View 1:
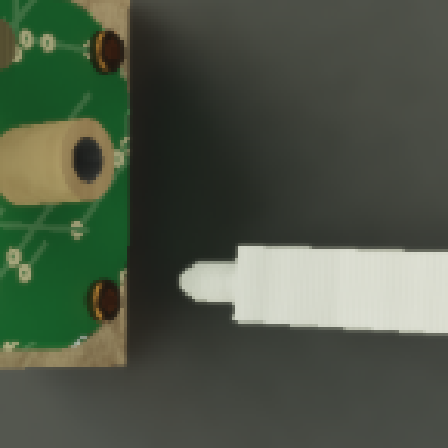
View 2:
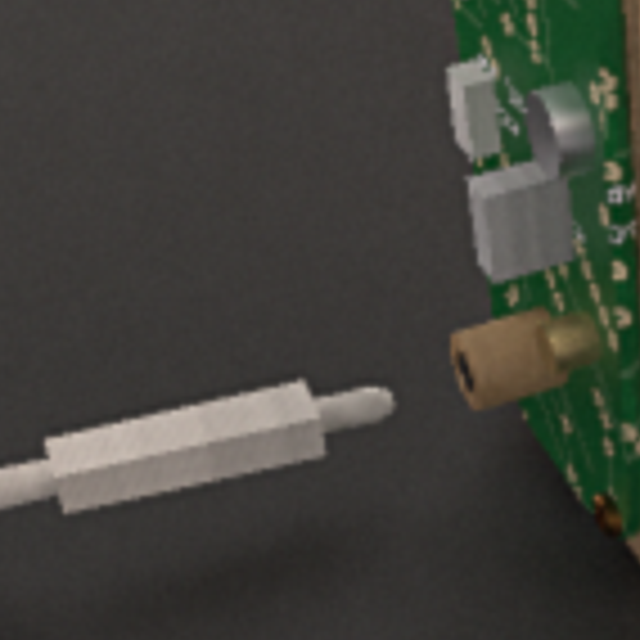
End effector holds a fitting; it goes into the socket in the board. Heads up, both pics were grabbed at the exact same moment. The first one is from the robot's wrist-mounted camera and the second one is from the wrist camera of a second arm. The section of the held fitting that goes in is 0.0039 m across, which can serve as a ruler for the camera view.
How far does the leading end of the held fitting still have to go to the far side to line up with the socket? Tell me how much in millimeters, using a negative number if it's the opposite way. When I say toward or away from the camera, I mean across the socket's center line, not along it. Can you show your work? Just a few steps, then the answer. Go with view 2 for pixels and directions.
View 2: tip at (391, 400), socket at (465, 372)
View 1: tip at (187, 280), socket at (87, 159)
Let g be the gap along the axis, d the offset away from view 2's camera, and s the offset downward in view 2
s ≈ 0.5 mm
In view 2 it looks 8.7 mm out along the axis: 0.97 g + 0.23 d = 8.7
In view 1 it looks 13.4 mm across the axis (down is positive): 0.88 d - 0.47 s = 13.4
Solving: g = 5.3 mm, d = 15.5 mm
So: -15.5

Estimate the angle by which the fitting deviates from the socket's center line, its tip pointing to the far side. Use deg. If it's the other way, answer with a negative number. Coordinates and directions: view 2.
0
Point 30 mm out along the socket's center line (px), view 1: (344, 134)
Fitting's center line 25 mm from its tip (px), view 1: (395, 290)
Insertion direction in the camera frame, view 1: [-0.64, -0.02, 0.77]
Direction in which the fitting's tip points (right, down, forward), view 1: [-0.59, -0.08, 0.80]
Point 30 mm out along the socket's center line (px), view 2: (177, 461)
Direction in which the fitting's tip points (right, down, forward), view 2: [0.92, -0.25, 0.30]
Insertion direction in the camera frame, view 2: [0.90, -0.32, 0.30]
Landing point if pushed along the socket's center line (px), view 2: (436, 386)
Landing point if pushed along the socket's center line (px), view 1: (147, 281)
